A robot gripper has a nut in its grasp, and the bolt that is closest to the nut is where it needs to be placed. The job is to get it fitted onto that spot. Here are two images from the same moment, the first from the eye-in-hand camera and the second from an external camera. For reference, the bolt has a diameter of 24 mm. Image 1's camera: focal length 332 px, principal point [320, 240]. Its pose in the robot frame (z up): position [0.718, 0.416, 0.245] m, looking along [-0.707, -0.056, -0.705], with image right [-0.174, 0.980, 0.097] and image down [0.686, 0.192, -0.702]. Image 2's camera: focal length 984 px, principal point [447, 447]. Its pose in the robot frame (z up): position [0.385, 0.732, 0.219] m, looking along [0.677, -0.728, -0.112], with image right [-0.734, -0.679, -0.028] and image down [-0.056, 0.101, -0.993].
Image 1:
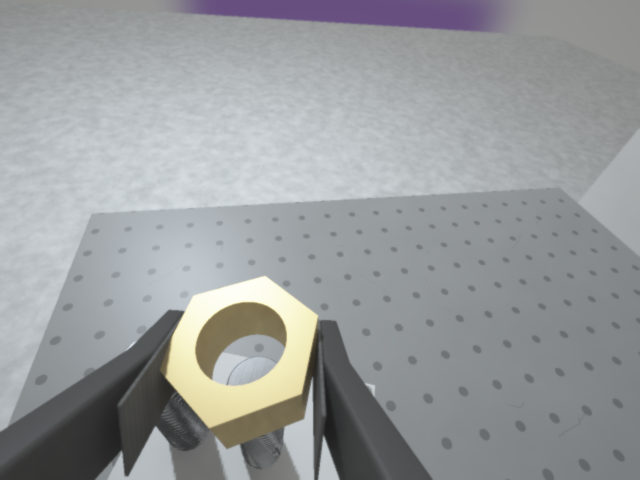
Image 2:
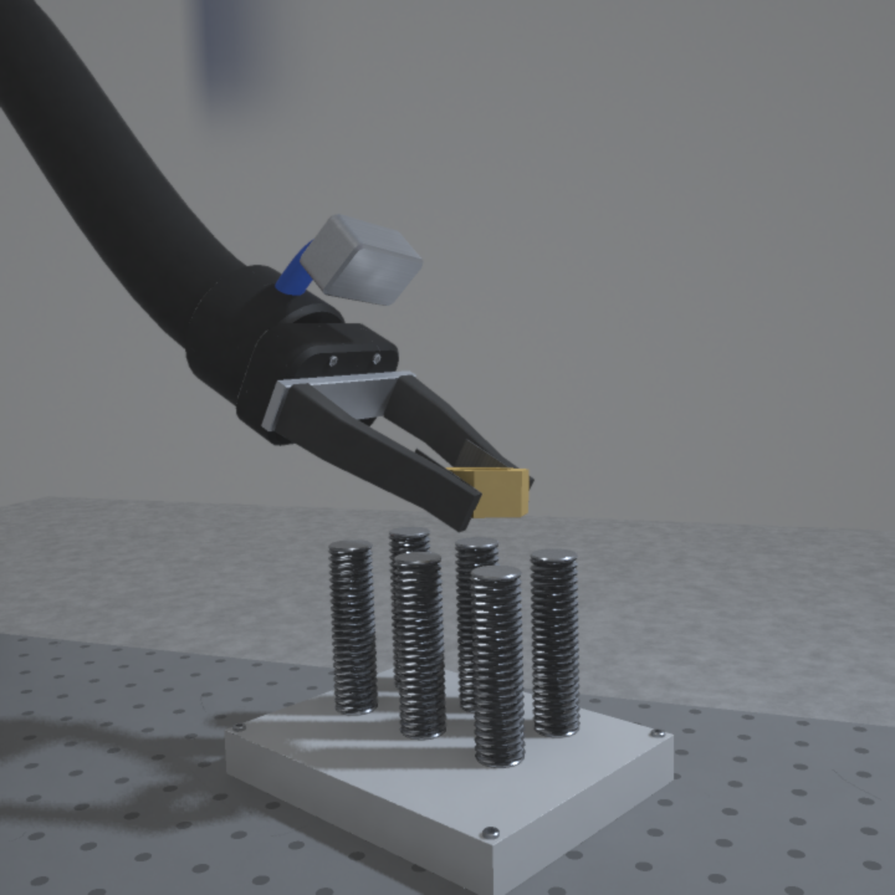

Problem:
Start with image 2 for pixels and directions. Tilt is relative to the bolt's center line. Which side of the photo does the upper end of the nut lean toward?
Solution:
The right.
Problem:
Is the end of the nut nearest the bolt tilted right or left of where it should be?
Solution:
left
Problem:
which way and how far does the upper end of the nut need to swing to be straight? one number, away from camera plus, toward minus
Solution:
-5°
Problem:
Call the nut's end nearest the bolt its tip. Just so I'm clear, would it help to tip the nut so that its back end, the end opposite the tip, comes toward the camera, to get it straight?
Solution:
Yes
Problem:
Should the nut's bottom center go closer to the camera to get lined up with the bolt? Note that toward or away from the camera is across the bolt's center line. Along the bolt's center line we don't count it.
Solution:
Yes
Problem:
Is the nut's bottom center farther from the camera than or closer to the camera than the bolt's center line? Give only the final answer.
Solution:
Farther
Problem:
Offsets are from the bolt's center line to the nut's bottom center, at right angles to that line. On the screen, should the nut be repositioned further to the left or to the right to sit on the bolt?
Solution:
It should be repositioned further to the right.
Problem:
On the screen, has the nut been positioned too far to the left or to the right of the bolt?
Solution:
It has been positioned too far to the left.
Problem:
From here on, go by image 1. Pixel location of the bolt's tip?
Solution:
[256, 383]
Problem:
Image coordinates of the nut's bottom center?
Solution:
[252, 370]
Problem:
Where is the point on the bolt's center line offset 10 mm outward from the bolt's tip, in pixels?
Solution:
[255, 373]
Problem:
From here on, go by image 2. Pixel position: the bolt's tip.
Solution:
[495, 570]
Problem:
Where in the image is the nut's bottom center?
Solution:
[483, 513]
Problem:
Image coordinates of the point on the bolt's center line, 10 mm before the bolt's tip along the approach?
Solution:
[495, 549]
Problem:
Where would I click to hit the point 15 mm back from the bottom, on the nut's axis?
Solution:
[483, 481]
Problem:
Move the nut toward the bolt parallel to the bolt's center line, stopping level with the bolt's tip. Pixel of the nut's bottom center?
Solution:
[484, 569]
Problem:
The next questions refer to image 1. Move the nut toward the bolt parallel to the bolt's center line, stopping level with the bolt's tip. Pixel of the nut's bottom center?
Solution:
[255, 399]
